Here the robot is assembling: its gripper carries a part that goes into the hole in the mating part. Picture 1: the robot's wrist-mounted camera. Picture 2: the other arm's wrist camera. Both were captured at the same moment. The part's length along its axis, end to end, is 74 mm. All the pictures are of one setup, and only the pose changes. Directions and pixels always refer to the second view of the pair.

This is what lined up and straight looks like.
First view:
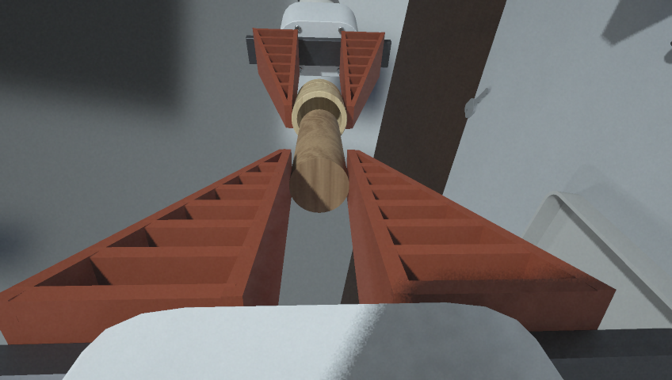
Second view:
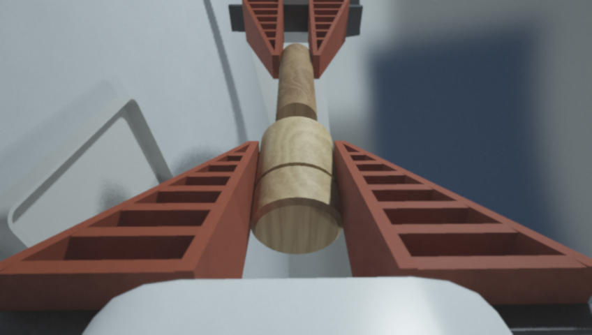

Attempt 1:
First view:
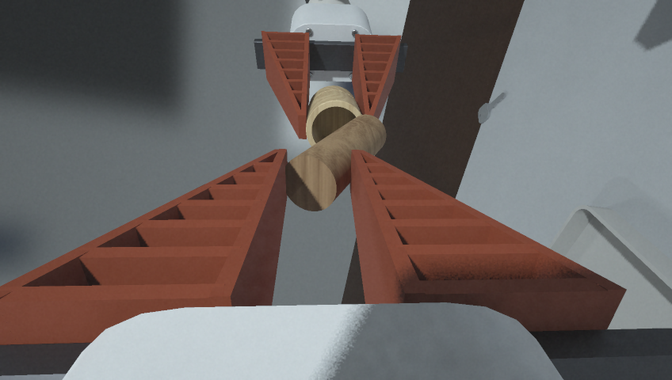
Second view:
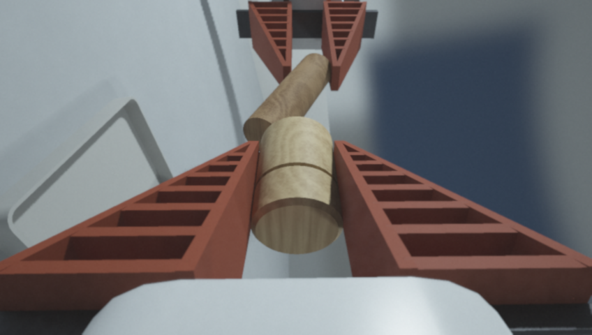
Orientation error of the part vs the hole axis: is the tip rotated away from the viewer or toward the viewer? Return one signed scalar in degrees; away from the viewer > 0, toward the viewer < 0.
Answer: +3.5
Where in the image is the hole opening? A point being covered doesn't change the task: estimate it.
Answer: (296, 145)
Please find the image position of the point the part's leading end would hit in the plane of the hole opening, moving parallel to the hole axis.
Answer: (261, 145)

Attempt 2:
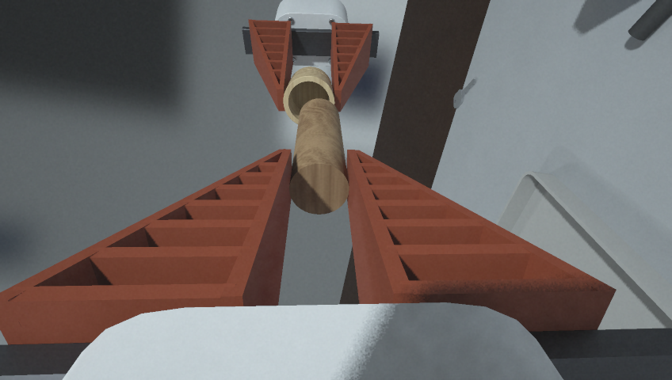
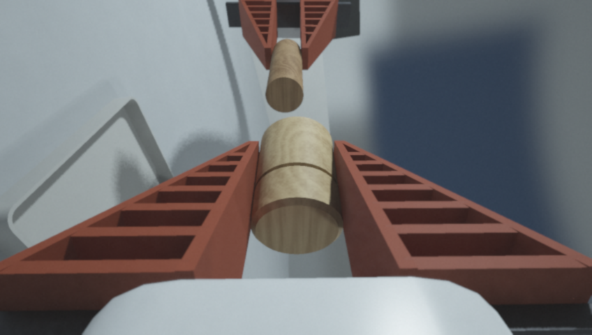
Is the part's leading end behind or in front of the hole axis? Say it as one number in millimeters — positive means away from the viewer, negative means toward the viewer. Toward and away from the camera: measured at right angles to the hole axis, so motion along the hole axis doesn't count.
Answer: -0.9
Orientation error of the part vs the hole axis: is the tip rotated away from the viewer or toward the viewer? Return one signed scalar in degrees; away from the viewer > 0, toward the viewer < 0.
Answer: -5.7
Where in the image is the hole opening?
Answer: (296, 145)
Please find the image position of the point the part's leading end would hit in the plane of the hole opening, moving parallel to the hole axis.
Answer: (282, 143)

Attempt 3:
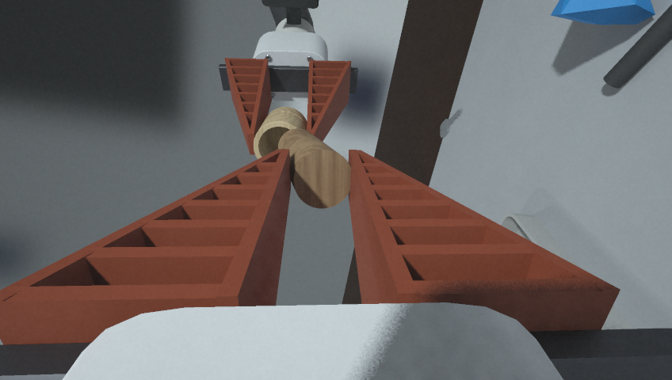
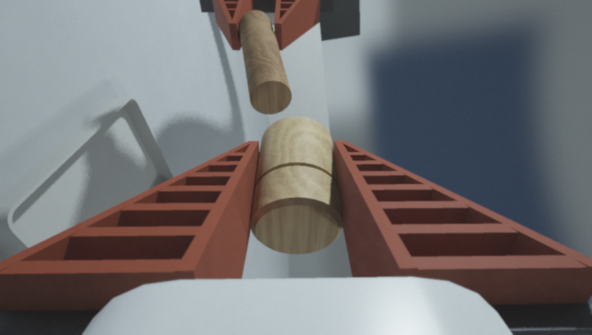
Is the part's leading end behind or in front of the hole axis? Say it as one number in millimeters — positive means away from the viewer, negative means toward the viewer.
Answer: -7.6
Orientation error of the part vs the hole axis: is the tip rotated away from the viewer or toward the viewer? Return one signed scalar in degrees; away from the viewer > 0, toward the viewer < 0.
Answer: +7.7
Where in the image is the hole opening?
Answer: (296, 145)
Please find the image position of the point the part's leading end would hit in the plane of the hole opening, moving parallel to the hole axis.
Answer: (267, 131)

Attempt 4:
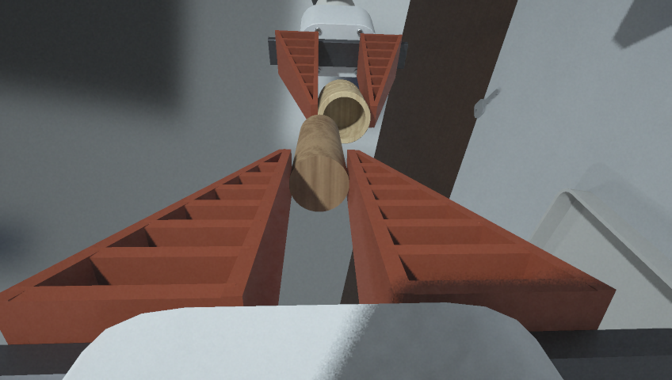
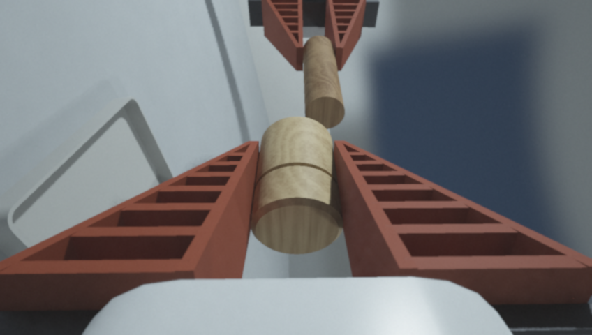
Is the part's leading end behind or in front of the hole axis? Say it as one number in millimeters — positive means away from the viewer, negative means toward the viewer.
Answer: +2.8
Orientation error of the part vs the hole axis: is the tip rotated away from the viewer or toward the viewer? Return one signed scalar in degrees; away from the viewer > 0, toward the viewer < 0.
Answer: +2.8
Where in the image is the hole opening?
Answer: (296, 145)
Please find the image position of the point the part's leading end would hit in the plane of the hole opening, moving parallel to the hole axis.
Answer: (329, 148)
